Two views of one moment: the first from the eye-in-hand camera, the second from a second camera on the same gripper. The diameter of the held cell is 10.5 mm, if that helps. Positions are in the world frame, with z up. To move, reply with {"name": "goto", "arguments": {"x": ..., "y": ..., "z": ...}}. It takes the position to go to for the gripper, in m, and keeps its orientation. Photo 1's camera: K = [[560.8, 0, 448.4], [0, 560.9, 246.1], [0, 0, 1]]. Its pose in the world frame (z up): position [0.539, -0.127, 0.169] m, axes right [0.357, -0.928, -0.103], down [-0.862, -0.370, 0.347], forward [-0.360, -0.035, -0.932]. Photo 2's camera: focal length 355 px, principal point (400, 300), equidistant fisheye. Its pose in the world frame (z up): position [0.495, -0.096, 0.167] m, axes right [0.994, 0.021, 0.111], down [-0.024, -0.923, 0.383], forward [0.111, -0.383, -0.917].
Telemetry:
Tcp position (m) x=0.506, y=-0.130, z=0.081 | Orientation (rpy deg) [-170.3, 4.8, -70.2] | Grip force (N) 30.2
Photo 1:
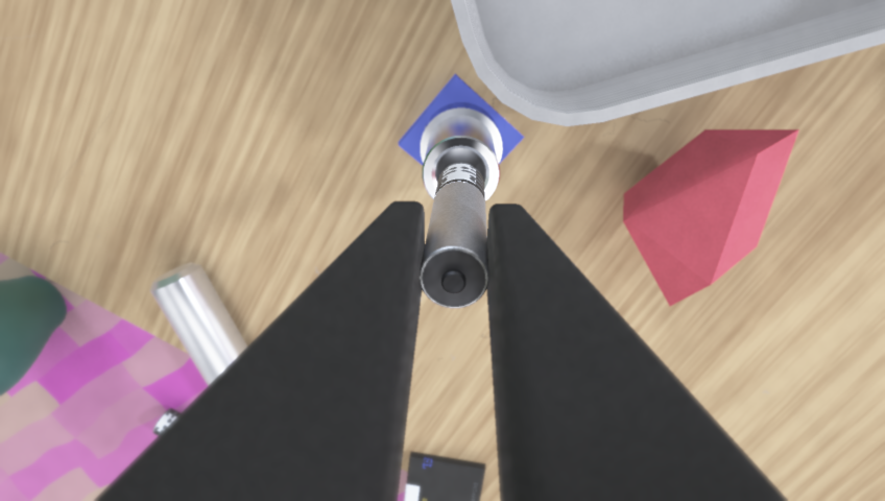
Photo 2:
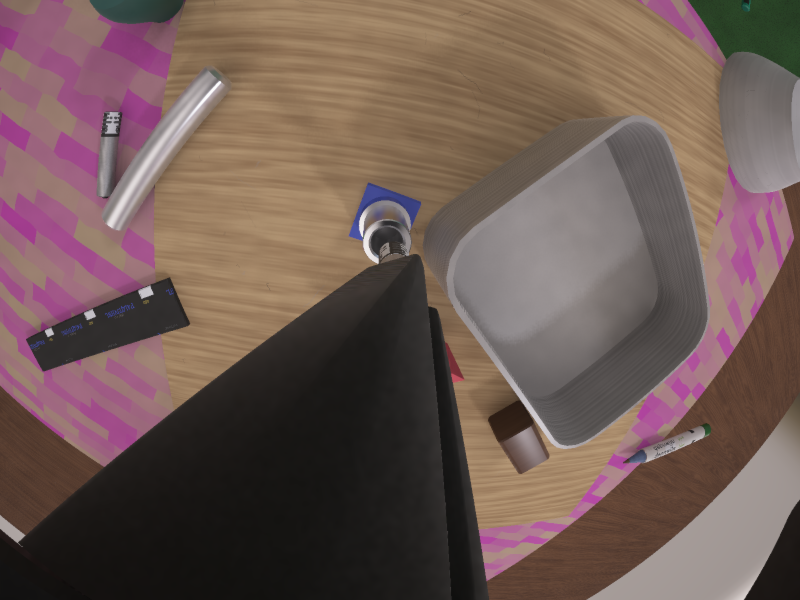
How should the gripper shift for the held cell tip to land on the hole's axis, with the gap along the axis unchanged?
{"name": "goto", "arguments": {"x": 0.504, "y": -0.131, "z": 0.081}}

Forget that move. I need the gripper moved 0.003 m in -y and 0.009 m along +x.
{"name": "goto", "arguments": {"x": 0.515, "y": -0.133, "z": 0.081}}
